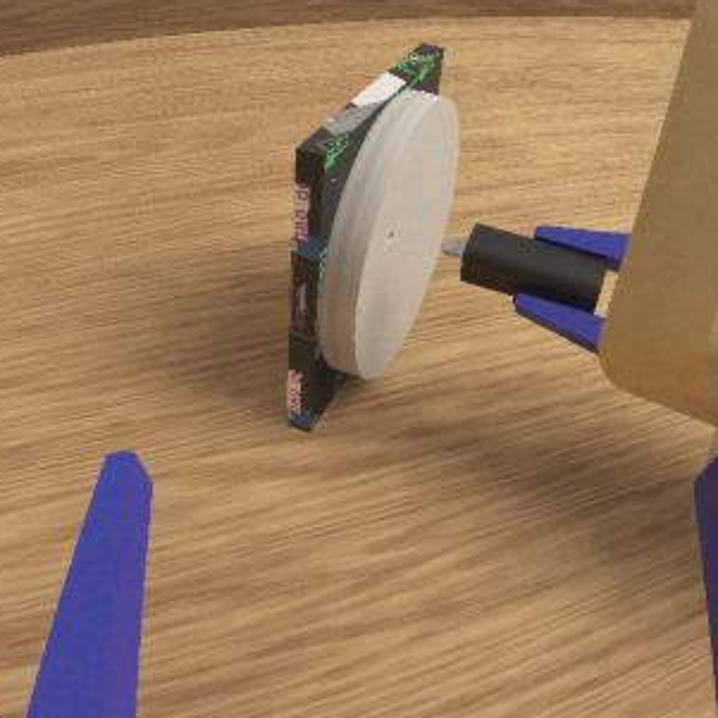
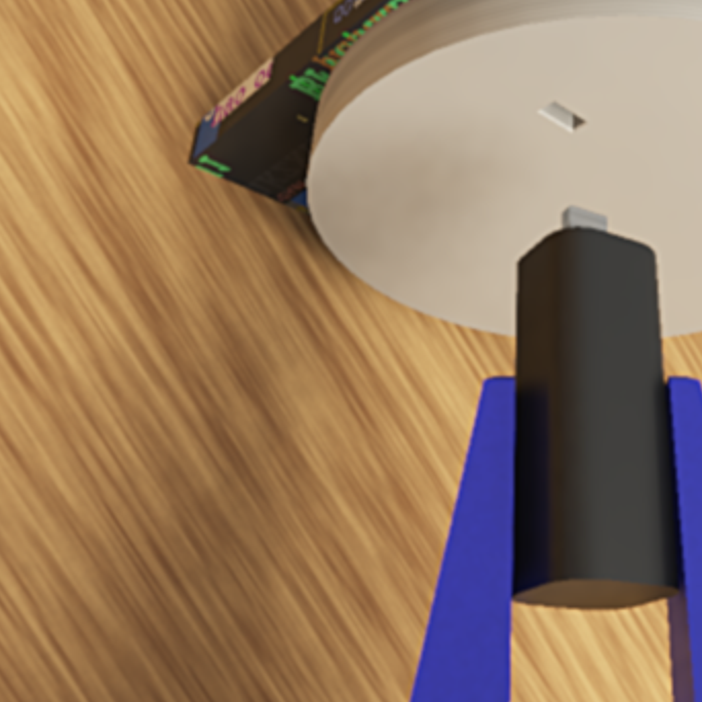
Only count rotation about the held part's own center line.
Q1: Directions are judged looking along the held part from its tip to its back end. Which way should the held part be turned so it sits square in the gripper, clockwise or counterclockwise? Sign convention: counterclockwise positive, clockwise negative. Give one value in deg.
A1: -29
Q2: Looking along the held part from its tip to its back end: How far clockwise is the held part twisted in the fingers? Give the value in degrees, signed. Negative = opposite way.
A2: -29
